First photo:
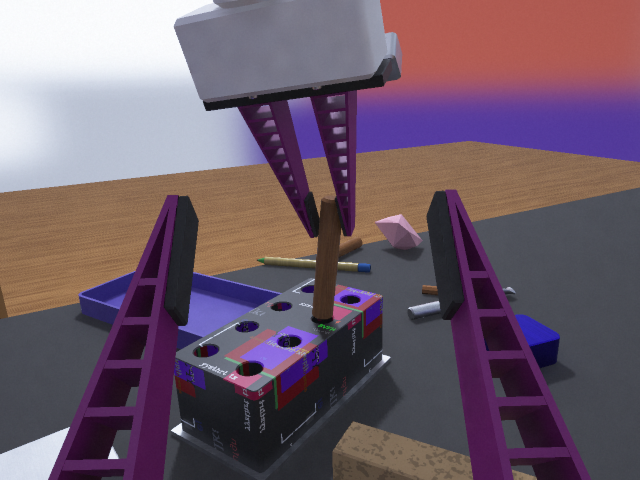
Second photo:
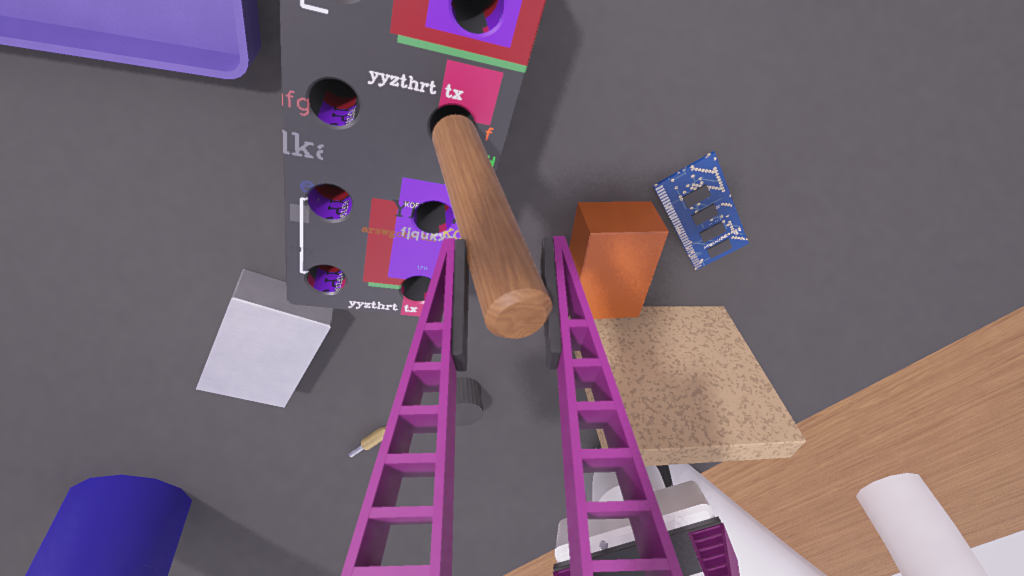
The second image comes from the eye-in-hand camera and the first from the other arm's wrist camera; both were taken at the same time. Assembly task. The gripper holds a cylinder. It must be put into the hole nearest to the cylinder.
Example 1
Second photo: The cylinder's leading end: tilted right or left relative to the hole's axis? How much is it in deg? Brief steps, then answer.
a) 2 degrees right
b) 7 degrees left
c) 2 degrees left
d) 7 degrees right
Leading end at (454, 134)
50 mm back along its center line: (488, 229)
If it were straight, that would be at (464, 232)
The difference has a component of 24.7 px right
At about 4.26 px/mm, that's 24.7 / 4.26 = 5.8 mm
Its rear end leans asin(5.8 / 50) = 7° that way, so its leading end points left
Answer: b
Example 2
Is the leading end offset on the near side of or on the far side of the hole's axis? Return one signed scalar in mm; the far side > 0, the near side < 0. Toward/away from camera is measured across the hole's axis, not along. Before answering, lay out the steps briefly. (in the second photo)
The second photo: leading end at (454, 134), hole at (452, 127)
The first photo: leading end at (322, 316), hole at (322, 318)
Let g be the gap along the axis, d the offset away from the second photo's camera, and s the offset to the right in the second photo
s ≈ 0.2 mm
In the second photo it looks 1.9 mm out along the axis: 0.43 g + 0.9 d = 1.9
In the first photo it looks 1.4 mm out along the axis: 0.89 g - 0.43 d - 0.15 s = 1.4
Solving: g = 2.1 mm, d = 1.1 mm
Answer: +1.1
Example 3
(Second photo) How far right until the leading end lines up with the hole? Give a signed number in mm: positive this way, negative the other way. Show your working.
Leading end at (454, 134), hole at (452, 127)
Gap along the axis ≈ 2.1 mm
Pushed straight in, it lands at (453, 130)
Its miss has a component of 0.6 px right
Scale that way ≈ 3.26 px/mm
Offset = 0.6 / 3.26 = 0.2 mm
Answer: -0.2
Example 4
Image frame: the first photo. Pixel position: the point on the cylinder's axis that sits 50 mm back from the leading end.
(328, 244)
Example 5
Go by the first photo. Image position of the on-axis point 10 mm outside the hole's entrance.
(322, 304)
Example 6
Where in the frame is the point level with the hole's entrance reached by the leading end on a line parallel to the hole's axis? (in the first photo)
(322, 319)
